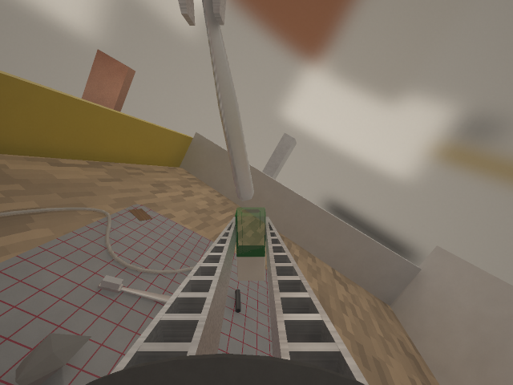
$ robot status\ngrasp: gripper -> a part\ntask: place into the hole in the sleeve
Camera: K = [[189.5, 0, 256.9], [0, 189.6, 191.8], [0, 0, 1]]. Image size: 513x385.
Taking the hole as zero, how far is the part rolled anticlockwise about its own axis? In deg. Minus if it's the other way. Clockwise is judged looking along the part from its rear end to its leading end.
19
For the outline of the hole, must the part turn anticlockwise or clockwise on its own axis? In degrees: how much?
clockwise, 19°
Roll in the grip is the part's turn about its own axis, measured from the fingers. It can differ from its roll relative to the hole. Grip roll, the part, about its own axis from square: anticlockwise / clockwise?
anticlockwise
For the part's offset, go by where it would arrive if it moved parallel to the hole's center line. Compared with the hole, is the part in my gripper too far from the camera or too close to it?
It's too close to the camera.
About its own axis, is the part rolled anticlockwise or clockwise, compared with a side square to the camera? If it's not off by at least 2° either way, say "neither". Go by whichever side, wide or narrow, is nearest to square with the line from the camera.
anticlockwise
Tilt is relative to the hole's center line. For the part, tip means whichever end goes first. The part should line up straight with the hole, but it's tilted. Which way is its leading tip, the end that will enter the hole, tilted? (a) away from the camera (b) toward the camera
b
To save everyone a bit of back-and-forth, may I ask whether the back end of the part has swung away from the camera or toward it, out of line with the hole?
Away
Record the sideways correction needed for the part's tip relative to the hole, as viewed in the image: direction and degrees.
Left, 9°
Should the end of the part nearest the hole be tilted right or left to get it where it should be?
left
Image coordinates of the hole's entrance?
[250, 211]
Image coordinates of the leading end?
[246, 199]
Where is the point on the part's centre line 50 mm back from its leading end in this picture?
[232, 126]
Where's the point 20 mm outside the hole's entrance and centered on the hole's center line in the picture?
[250, 186]
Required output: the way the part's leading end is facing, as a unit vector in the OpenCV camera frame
[0.17, 0.95, 0.27]
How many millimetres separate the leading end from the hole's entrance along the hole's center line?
12.3 mm
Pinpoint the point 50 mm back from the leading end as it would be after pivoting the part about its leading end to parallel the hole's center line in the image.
[245, 125]
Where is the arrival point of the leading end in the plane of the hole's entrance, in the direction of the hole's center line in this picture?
[246, 215]
